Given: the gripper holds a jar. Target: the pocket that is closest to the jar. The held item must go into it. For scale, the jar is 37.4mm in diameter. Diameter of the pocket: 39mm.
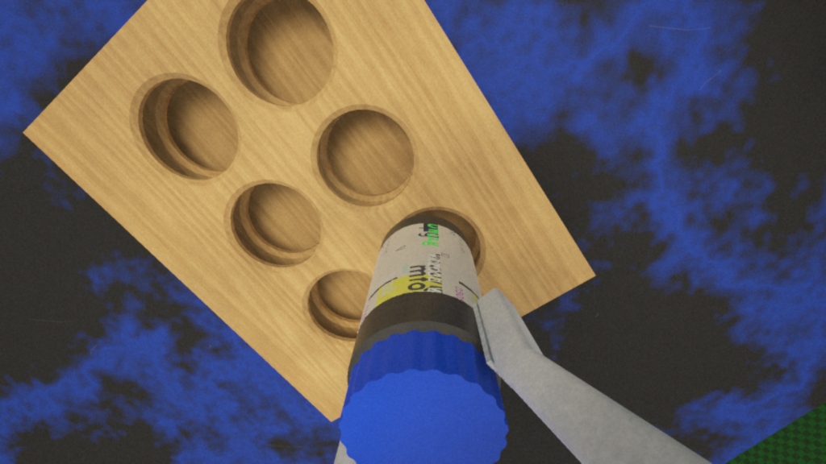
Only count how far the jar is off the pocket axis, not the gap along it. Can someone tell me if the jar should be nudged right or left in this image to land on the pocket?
It should be nudged right.

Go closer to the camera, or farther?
Farther.

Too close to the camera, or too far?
Too close.
